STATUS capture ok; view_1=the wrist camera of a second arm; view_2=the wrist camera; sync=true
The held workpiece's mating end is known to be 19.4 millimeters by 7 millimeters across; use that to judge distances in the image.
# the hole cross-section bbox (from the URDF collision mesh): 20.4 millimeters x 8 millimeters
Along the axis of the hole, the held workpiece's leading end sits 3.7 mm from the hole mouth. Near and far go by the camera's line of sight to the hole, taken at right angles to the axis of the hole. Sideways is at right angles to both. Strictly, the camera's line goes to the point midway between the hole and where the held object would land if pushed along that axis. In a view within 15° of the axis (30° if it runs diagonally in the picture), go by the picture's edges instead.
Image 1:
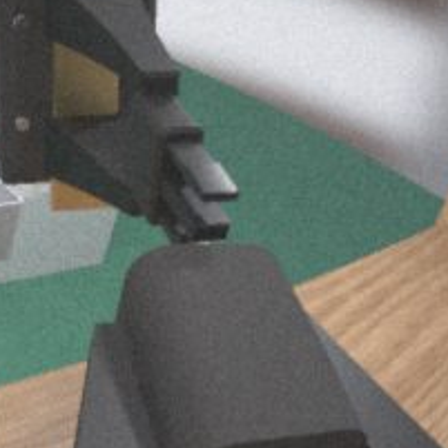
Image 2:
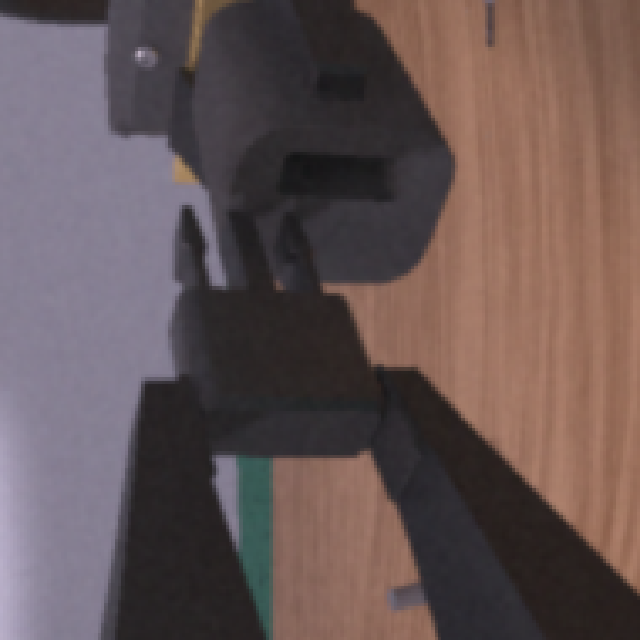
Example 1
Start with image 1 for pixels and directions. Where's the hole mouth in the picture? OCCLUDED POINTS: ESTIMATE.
(158, 315)
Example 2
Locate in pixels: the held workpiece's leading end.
(212, 234)
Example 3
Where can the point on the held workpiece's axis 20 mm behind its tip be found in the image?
(175, 178)
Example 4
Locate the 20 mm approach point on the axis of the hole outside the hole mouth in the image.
(137, 249)
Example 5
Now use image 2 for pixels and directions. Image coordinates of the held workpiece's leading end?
(234, 229)
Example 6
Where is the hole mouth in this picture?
(345, 177)
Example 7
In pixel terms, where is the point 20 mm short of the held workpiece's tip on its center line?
(259, 320)
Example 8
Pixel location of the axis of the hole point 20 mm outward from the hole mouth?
(378, 270)
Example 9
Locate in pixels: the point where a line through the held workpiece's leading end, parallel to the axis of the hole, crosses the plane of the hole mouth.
(231, 213)
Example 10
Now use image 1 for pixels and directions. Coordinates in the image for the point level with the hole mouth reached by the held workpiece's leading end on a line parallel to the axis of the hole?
(219, 247)
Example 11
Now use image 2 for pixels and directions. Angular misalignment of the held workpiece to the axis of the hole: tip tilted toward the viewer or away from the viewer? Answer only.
Away
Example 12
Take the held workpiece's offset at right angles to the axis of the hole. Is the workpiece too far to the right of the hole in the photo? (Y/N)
N
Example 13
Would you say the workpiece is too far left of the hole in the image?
Yes
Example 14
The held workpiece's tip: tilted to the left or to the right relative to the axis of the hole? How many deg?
3° left
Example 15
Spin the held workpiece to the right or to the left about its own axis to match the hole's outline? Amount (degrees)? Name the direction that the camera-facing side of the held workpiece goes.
2° left
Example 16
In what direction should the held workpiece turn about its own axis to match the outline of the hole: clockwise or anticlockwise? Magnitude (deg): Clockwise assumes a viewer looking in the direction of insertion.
2° anticlockwise
